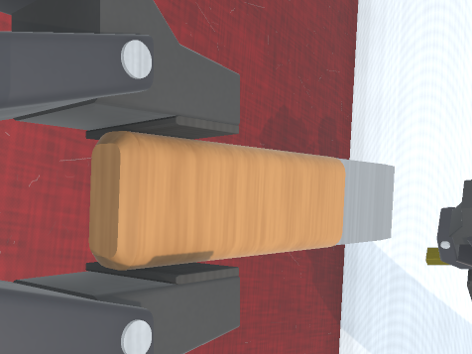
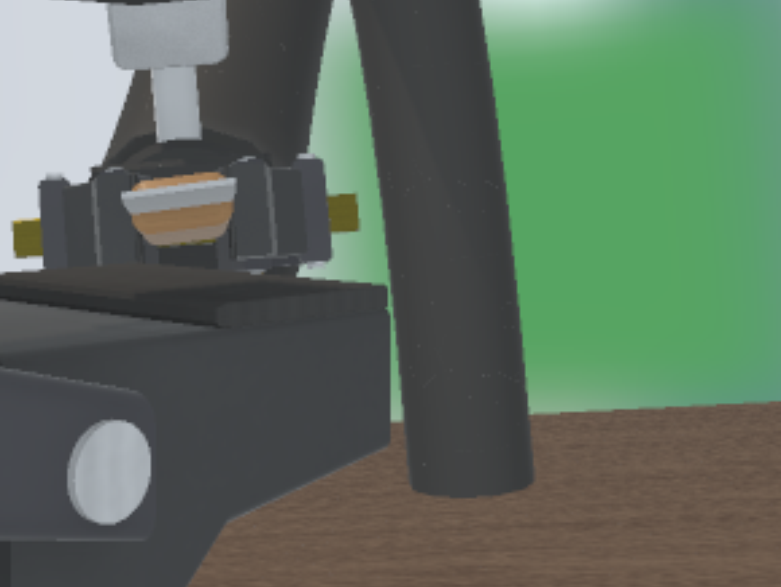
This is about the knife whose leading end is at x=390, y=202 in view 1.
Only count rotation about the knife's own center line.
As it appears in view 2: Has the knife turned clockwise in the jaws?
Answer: No
